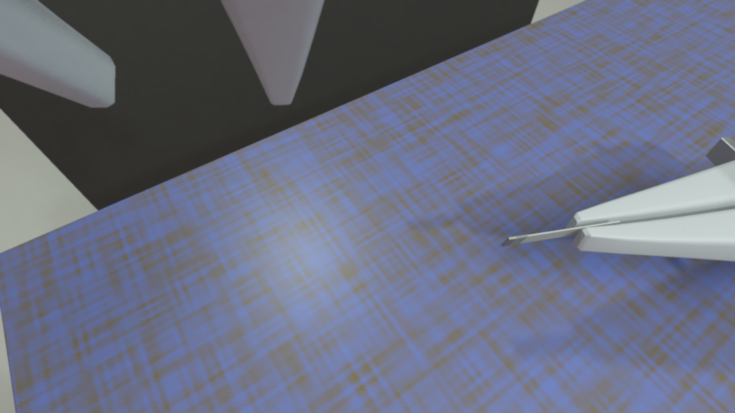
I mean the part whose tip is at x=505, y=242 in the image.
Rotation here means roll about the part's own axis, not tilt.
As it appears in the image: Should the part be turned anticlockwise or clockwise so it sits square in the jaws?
Anticlockwise
